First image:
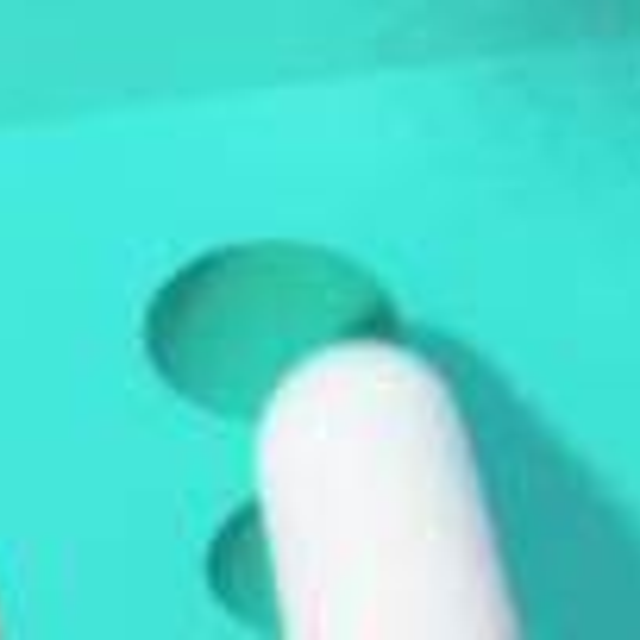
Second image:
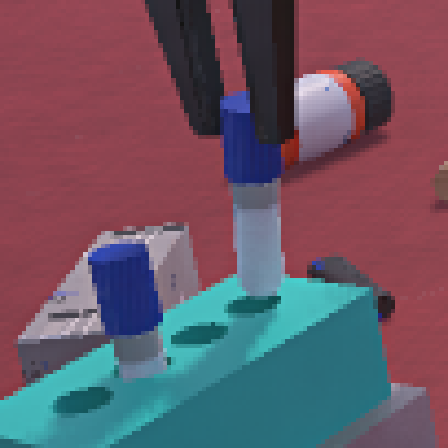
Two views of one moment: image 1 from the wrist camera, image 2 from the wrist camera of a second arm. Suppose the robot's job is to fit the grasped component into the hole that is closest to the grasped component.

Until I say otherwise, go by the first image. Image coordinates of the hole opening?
(271, 332)

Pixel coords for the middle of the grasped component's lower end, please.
(342, 371)

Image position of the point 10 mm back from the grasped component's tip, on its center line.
(391, 588)

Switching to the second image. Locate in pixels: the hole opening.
(253, 304)

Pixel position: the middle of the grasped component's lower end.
(261, 295)

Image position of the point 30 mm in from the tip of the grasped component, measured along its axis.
(252, 145)

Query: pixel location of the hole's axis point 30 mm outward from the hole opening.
(223, 151)

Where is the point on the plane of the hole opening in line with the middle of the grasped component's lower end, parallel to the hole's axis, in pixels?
(264, 306)

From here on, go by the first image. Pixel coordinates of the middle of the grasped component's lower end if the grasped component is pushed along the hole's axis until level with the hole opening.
(341, 326)

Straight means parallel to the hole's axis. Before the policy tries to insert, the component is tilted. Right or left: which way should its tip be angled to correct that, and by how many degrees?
Right, 10.1 degrees

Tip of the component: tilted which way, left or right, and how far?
10.1° to the left

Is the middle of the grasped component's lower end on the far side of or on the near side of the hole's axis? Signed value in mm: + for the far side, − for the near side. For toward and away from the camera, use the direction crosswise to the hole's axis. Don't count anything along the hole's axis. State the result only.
-0.3
